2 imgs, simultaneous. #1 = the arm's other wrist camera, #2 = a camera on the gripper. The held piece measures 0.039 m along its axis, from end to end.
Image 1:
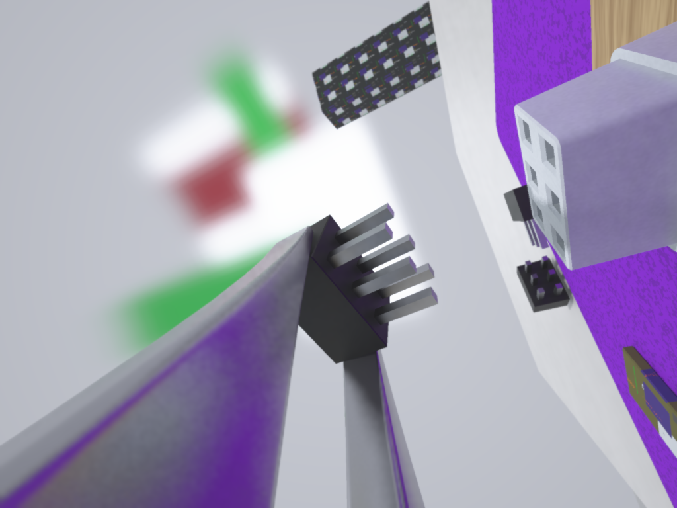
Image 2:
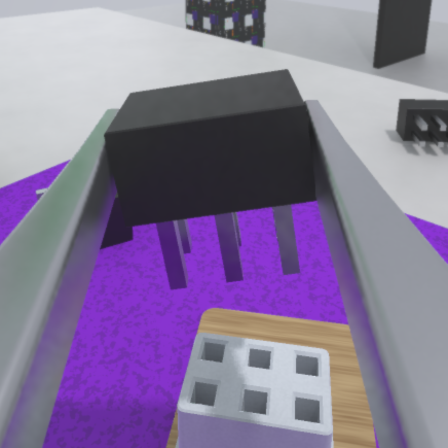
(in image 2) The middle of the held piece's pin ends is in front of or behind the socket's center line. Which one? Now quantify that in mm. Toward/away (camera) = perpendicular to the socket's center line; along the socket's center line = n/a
behind, 1 mm
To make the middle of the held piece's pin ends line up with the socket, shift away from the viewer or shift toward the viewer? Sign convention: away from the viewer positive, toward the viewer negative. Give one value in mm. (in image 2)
-1
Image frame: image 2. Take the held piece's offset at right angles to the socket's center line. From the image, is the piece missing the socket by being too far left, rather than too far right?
Yes
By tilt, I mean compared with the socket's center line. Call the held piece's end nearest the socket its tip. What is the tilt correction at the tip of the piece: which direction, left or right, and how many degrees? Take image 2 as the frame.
Left, 9°
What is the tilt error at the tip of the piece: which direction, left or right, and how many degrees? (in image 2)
Right, 9°
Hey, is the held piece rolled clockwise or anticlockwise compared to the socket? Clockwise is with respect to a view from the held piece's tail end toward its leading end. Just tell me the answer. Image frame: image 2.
anticlockwise
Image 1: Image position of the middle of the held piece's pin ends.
(412, 252)
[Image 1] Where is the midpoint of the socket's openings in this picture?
(541, 189)
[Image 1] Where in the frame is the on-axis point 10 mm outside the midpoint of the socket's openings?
(496, 205)
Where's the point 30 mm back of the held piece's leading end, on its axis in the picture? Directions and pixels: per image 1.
(329, 291)
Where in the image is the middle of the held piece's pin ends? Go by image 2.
(234, 258)
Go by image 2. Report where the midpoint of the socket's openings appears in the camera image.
(257, 376)
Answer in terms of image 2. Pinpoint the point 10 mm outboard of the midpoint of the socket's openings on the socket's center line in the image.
(258, 343)
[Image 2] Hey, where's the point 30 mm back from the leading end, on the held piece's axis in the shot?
(212, 135)
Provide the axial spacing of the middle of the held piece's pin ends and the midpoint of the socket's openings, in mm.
33 mm
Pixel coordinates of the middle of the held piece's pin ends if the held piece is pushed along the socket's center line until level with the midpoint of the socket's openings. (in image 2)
(232, 373)
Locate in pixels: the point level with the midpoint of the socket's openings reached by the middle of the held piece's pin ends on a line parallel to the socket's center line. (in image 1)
(544, 209)
